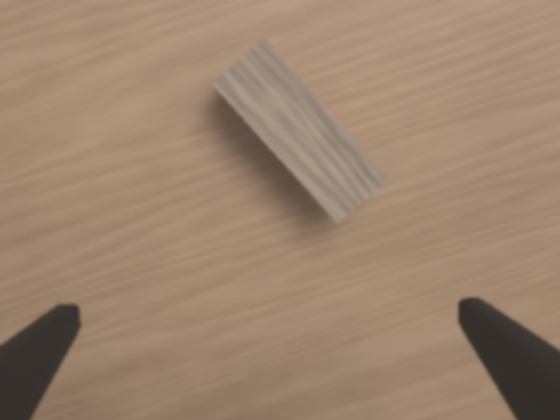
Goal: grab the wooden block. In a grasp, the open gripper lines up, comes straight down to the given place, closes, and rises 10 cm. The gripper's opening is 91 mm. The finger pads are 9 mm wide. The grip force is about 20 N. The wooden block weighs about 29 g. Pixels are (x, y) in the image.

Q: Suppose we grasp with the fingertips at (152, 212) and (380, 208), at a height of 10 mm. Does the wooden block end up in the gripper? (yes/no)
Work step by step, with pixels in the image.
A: Way in: clear.
The fingers overlap it by 20 mm from their tips.
They only catch its edge, so the first finger pushes it aside.
Answer: no
